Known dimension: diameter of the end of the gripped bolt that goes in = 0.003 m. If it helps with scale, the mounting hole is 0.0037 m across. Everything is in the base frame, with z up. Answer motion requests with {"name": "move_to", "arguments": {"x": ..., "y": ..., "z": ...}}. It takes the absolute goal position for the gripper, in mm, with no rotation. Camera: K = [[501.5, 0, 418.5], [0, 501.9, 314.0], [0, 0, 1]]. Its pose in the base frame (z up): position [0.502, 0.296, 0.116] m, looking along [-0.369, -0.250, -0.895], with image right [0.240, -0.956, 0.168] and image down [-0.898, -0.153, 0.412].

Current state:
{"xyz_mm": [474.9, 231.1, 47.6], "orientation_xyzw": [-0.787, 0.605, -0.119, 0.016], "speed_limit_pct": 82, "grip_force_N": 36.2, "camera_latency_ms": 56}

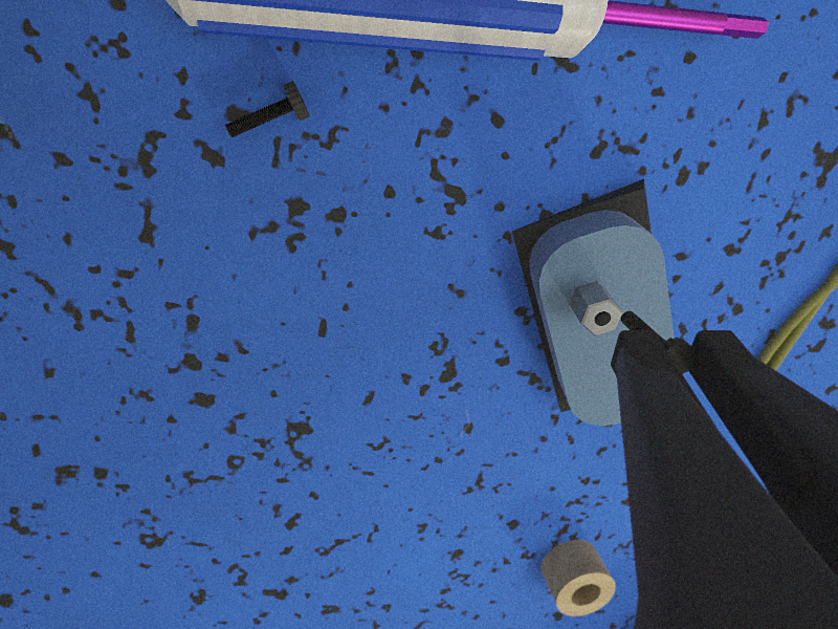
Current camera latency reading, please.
56 ms
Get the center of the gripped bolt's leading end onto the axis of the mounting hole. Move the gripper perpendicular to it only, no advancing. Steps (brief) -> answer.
Now at [474.9, 231.1, 47.6]
Move by [-5.9, -1.0, -0.4]
x: 474.9 - 5.9 = 469.0
y: 231.1 - 1.0 = 230.1
z: 47.6 - 0.4 = 47.2
Final answer: {"name": "move_to", "arguments": {"x": 469.0, "y": 230.1, "z": 47.2}}
